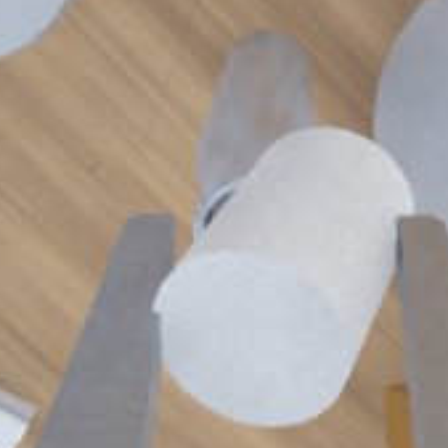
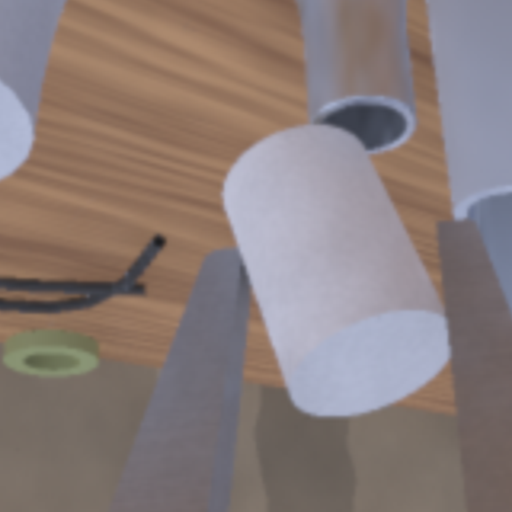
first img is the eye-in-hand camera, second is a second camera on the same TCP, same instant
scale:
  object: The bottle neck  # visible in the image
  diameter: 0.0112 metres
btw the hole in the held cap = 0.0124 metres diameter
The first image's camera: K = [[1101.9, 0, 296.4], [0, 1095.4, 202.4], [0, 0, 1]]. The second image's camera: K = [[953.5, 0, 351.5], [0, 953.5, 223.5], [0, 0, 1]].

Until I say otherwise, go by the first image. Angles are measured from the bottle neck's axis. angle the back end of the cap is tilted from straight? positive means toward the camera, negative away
-11°

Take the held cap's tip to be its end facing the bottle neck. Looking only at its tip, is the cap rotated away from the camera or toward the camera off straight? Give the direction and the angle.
Toward the camera, 11°

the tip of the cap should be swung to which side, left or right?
left

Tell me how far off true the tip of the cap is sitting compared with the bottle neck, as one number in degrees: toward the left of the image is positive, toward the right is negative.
-17°

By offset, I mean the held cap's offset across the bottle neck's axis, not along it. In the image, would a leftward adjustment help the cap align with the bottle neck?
Yes

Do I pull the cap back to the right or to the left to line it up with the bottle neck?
left

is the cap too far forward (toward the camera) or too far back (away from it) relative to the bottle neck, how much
too far forward, 3.8 mm
